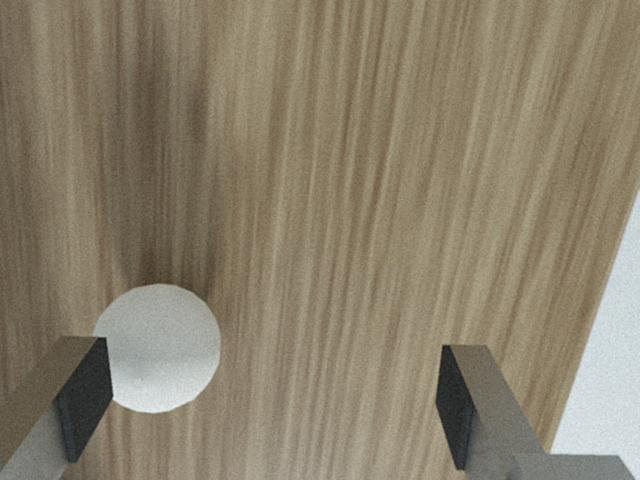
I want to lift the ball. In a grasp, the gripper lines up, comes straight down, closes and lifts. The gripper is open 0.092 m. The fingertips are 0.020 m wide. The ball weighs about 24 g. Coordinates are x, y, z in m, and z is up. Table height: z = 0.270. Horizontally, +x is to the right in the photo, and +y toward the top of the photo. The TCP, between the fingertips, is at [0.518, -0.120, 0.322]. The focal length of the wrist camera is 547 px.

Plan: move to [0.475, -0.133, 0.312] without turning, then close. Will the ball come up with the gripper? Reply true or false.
false

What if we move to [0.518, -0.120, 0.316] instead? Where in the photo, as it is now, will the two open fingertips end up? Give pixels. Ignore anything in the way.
[118, 354] and [433, 361]

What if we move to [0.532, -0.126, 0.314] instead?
[170, 367] and [478, 374]

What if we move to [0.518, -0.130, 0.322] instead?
[115, 394] and [435, 401]

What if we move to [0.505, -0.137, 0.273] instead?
[128, 330] and [373, 335]
